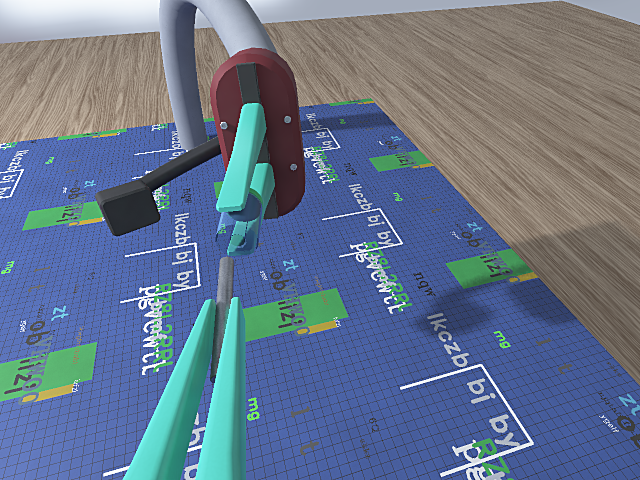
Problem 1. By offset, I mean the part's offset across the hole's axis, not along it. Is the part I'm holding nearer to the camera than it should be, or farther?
It's farther than it should be.
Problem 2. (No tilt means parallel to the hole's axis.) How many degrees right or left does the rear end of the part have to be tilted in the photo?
5° left.
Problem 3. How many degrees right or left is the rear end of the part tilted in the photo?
5° right.
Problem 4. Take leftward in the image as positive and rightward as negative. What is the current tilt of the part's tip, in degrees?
5°
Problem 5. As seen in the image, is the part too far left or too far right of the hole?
Too far left
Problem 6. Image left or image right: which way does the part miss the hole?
Image left
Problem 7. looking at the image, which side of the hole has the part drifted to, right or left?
left
